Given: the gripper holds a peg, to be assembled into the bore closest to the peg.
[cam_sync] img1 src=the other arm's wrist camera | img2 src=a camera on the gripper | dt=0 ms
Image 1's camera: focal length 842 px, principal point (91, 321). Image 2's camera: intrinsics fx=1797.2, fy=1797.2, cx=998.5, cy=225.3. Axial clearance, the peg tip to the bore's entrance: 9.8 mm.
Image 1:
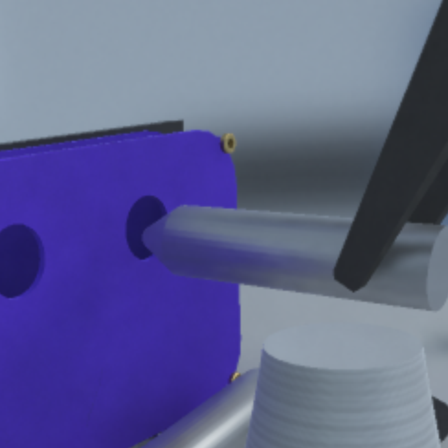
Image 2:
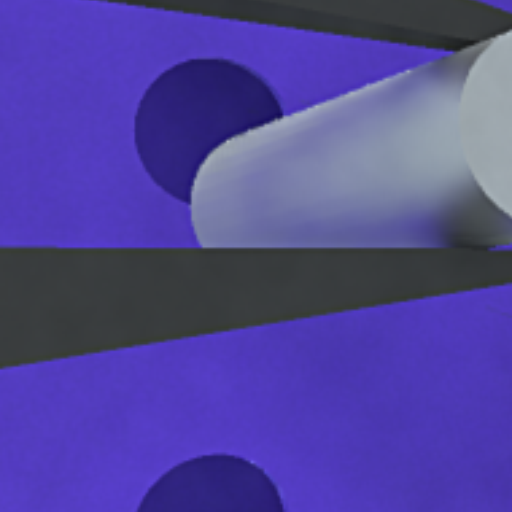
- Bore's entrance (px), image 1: (147, 227)
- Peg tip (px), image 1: (147, 236)
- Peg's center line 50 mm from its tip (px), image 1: (315, 255)
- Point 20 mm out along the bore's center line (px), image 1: (201, 232)
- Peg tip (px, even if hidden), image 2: (239, 218)
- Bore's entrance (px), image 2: (215, 133)
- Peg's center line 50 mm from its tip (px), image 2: (414, 168)
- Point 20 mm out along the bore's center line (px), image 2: (268, 124)
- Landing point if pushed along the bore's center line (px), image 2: (214, 220)
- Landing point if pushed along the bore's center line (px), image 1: (122, 234)
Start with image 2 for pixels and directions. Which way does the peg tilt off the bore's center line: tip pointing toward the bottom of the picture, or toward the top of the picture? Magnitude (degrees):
Down, 5°
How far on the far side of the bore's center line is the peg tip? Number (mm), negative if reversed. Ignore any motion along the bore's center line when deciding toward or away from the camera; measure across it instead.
-1.5
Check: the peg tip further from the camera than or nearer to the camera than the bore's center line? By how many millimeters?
Nearer, 1.5 mm
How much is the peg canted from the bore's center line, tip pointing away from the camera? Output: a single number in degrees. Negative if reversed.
-3
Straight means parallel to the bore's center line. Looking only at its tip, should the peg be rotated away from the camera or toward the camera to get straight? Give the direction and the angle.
Away from the camera, 3°
